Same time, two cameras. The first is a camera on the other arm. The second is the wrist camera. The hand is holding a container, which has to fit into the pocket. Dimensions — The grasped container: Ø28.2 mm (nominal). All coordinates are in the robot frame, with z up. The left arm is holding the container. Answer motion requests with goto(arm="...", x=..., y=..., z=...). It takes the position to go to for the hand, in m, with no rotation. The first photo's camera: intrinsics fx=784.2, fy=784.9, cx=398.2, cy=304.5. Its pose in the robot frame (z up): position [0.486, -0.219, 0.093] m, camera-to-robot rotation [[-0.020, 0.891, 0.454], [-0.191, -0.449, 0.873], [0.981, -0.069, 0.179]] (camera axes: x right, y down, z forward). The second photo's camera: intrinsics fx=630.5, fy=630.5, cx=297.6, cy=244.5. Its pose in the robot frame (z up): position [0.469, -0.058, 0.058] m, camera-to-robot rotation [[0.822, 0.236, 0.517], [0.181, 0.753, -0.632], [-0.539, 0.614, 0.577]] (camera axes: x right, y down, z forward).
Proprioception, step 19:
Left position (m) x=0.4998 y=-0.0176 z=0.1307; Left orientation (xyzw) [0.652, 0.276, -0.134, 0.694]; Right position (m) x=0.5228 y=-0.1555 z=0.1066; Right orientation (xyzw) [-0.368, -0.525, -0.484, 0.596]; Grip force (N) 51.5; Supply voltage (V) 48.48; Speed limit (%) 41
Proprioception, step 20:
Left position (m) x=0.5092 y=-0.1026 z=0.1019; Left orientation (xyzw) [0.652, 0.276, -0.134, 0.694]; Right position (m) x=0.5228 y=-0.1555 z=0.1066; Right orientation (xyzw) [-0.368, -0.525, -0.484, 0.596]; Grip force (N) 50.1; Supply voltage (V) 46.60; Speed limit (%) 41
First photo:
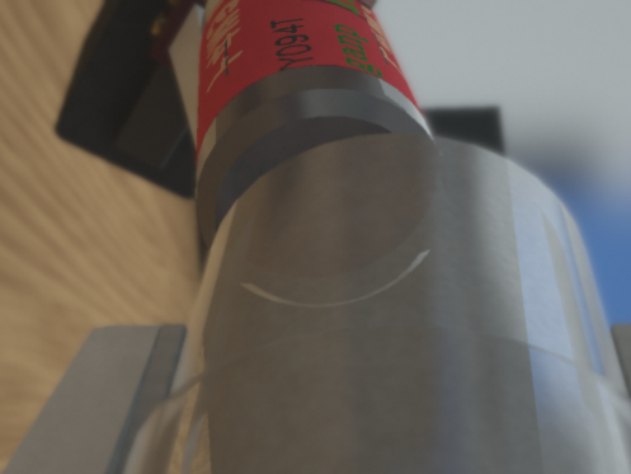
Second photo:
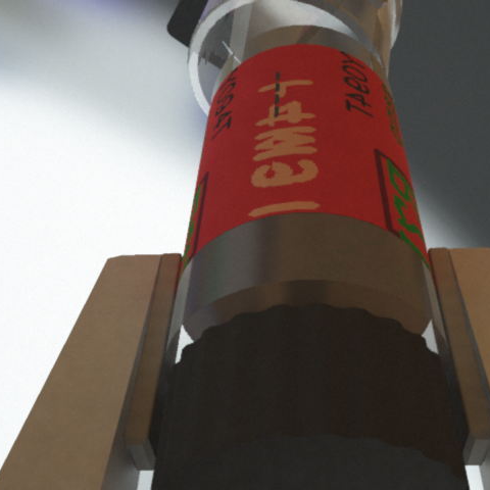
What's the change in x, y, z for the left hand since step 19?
x=0.0094 y=-0.0850 z=-0.0288
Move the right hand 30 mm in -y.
goto(arm="right", x=0.5228, y=-0.1855, z=0.1066)
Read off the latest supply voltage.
46.60 V
